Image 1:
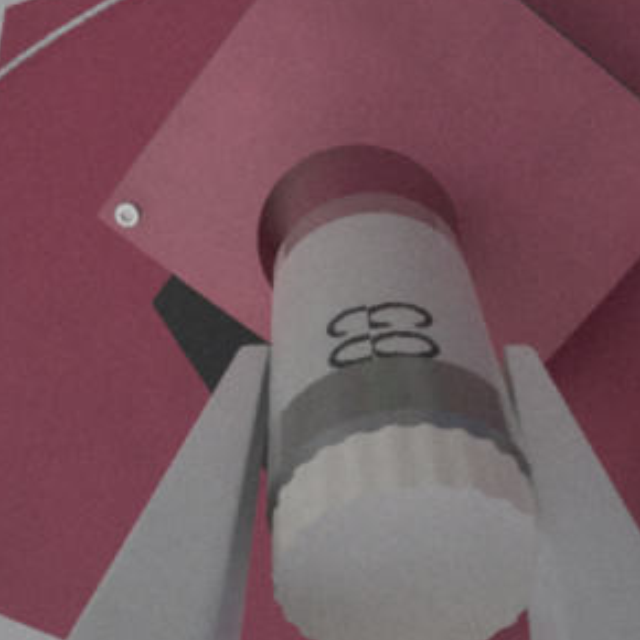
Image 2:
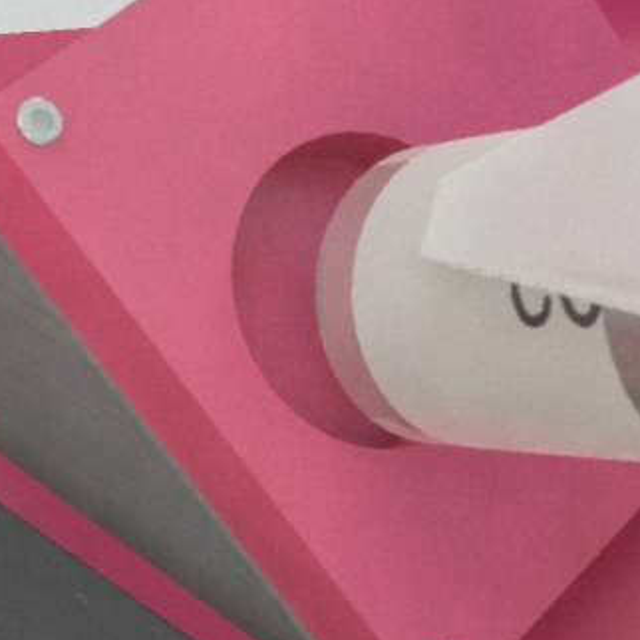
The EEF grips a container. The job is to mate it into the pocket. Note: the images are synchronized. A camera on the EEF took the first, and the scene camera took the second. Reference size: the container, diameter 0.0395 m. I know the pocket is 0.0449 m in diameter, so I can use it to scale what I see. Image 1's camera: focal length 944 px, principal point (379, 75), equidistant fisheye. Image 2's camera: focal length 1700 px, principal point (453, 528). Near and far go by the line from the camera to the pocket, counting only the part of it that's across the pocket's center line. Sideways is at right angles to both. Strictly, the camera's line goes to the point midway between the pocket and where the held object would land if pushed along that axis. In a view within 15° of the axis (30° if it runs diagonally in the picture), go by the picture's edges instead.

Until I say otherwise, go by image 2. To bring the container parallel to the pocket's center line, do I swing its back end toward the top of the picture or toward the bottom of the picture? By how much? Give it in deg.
10° up
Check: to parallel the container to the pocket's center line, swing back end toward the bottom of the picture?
no
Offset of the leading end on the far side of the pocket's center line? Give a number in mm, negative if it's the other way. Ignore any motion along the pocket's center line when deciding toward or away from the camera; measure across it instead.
0.7
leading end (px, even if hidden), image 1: (368, 274)
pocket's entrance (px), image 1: (358, 243)
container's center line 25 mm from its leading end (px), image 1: (378, 341)
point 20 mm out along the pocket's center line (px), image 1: (355, 278)
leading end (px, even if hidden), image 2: (433, 296)
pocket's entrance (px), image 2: (376, 290)
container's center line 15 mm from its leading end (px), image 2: (500, 294)
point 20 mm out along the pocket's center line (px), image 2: (454, 261)
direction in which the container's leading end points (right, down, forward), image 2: [-0.58, -0.09, 0.81]
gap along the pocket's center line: 11.7 mm
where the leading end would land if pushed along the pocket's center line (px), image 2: (388, 311)
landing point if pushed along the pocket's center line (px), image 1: (369, 253)
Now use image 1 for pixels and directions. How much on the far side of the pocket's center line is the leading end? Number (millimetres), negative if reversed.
2.3
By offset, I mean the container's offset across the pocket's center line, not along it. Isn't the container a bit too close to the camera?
No
